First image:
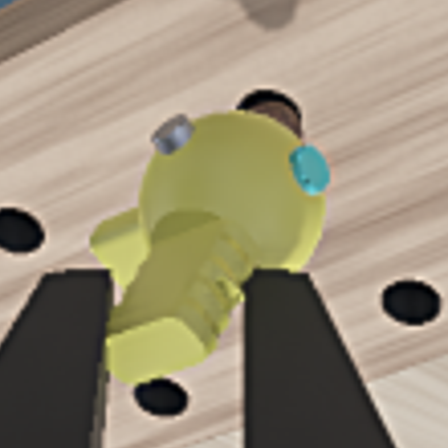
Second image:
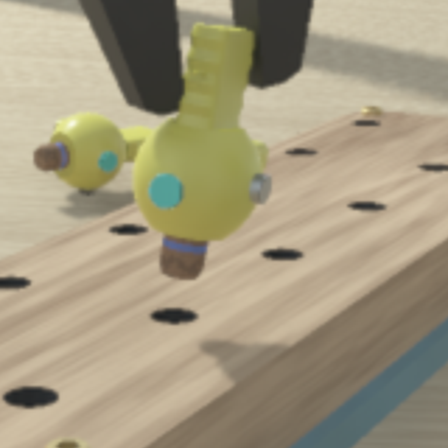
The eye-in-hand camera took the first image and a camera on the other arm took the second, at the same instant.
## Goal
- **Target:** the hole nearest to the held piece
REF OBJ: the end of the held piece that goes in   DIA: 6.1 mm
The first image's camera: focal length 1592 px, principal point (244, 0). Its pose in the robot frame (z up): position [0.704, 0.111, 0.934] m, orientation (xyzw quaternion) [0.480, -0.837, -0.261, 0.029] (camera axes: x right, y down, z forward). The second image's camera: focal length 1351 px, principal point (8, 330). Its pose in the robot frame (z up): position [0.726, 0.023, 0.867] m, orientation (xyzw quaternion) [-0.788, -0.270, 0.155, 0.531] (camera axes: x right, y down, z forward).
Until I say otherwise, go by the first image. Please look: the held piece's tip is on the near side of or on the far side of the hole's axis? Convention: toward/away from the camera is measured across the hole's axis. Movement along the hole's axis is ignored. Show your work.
The first image: tip at (277, 122), hole at (268, 116)
The second image: tip at (179, 275), hole at (174, 315)
Let g be the gap along the axis, d the offset away from the first image's camera, and s the offset to the right in the first image
s ≈ 1.0 mm
In the first image it looks 0.4 mm out along the axis: 0.61 g + 0.79 d = 0.4
In the second image it looks 5.5 mm out along the axis: 0.94 g + 0.32 d - 0.09 s = 5.5
Solving: g = 7.8 mm, d = -5.5 mm
Answer: near side

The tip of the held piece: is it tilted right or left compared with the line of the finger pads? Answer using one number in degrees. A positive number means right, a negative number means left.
+19

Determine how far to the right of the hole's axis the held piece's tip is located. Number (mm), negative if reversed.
+1.0
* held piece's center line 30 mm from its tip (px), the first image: (164, 326)
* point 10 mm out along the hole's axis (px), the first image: (254, 176)
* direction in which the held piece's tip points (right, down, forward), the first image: [0.33, -0.51, 0.80]
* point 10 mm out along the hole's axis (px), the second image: (175, 248)
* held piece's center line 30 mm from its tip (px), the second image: (220, 52)
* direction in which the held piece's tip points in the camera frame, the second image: [-0.14, 0.95, 0.28]
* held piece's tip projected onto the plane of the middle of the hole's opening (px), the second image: (178, 329)
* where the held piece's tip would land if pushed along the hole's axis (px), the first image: (288, 76)
